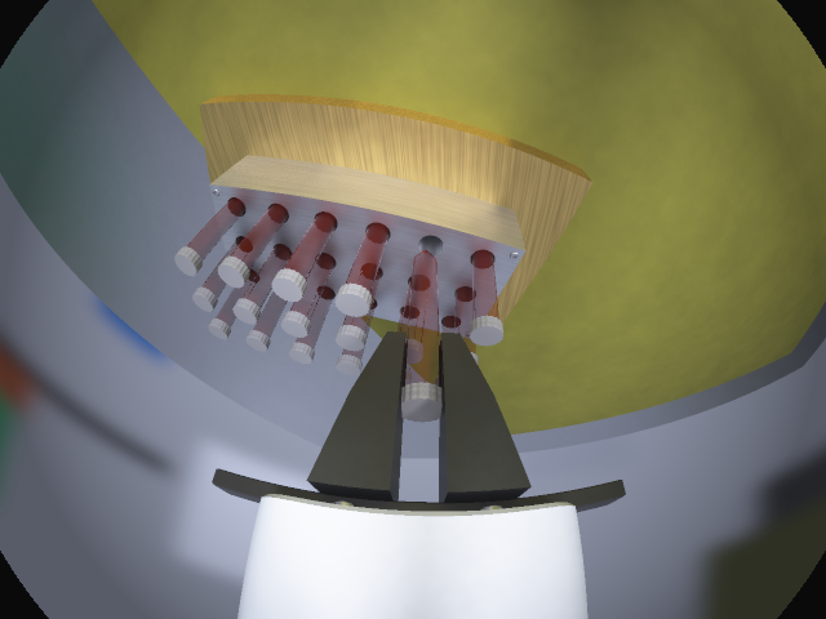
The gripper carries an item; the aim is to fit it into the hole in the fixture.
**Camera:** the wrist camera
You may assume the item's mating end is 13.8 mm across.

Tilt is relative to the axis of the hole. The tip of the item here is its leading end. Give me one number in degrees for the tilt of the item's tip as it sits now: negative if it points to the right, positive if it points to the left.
+4°
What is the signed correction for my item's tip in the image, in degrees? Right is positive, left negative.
4°
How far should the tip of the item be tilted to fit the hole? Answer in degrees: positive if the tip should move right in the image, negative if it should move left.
+4°
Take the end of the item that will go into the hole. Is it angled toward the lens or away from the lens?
Away from the lens
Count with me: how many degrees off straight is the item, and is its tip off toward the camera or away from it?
9 degrees, away from the camera.
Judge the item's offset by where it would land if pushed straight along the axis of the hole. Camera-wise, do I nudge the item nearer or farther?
nearer
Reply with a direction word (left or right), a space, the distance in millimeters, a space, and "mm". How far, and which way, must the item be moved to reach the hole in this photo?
right 3.3 mm
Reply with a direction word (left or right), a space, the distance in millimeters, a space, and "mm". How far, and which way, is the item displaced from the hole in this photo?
left 3.3 mm
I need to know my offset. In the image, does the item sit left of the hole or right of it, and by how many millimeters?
Left of it, 3.3 mm
